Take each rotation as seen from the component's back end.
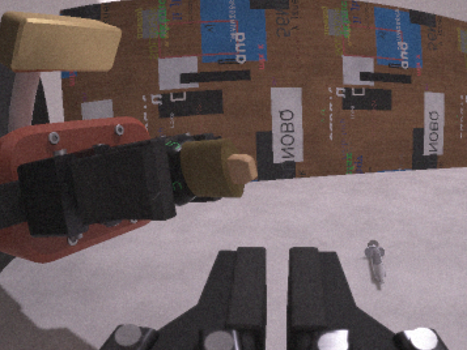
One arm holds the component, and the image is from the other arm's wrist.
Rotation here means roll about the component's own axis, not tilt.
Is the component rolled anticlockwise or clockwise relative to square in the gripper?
clockwise
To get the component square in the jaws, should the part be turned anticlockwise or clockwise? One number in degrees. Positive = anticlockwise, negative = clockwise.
+17.0
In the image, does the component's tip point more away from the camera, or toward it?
toward
